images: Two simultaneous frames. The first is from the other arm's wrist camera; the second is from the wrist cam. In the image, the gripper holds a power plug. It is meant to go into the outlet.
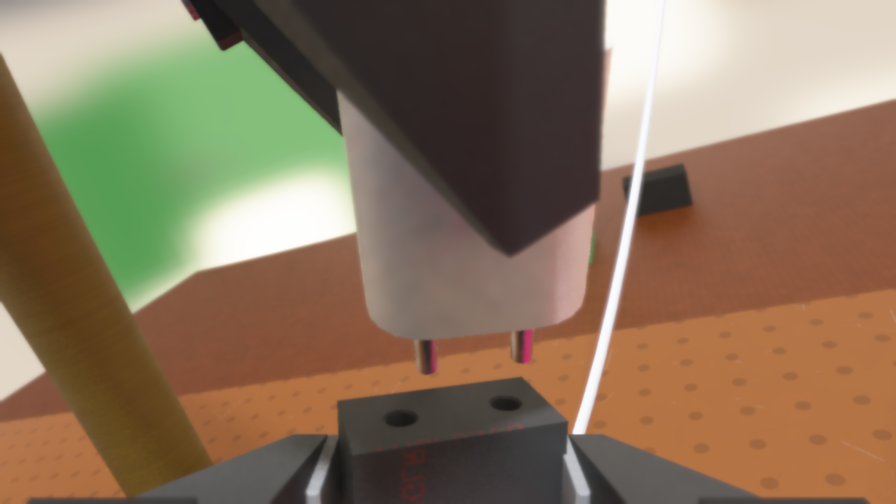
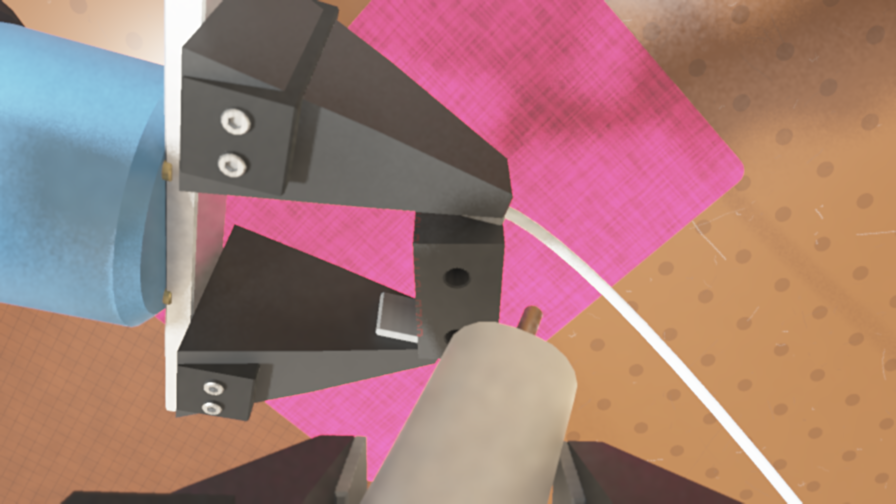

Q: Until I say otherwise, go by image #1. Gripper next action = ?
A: Tilt the power plug's back end 21° to the far side, pivoting on its leading end. Turn it 10° counterclockwise, as seen from its back end. Move the power plug 4 mm left and 17 mm to the near side. Then guide it straight in.

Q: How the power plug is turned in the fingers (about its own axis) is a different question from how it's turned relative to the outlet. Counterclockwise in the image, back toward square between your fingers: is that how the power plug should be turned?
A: Yes

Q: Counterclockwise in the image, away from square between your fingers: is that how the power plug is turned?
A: No

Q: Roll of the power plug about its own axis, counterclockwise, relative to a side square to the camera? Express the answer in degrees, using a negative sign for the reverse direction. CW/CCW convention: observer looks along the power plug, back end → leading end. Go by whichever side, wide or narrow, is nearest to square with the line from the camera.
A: 9
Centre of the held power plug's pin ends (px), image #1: (474, 363)
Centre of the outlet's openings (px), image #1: (454, 410)
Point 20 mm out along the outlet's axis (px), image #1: (455, 298)
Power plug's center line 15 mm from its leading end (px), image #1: (473, 304)
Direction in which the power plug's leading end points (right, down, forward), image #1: [0.03, 0.84, 0.55]
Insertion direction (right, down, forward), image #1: [0.00, 0.98, 0.21]
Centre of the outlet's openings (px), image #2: (456, 309)
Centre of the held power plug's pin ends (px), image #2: (522, 342)
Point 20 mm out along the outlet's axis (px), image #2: (456, 383)
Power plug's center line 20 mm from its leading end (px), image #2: (498, 403)
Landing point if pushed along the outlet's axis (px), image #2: (521, 337)
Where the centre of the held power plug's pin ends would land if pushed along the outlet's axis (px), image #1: (474, 370)
